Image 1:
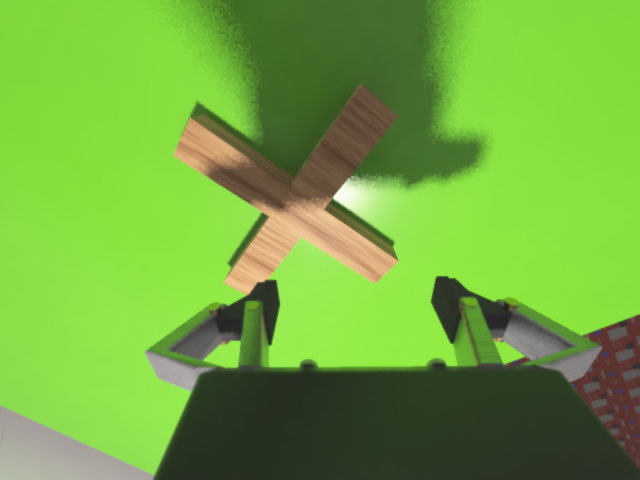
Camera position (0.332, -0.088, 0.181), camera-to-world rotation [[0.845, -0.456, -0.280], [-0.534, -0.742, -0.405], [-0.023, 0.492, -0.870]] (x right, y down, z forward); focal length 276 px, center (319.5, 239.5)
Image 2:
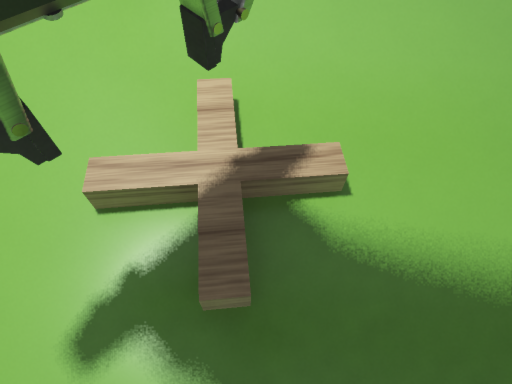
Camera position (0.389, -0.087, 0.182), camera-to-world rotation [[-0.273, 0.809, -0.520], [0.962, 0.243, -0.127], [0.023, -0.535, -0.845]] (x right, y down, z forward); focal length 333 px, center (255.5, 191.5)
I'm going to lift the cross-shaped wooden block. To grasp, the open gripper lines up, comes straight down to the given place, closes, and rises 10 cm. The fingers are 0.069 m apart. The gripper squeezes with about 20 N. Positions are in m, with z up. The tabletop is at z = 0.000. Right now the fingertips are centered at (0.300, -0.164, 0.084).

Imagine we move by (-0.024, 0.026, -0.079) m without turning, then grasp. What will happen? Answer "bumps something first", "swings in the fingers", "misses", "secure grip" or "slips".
secure grip
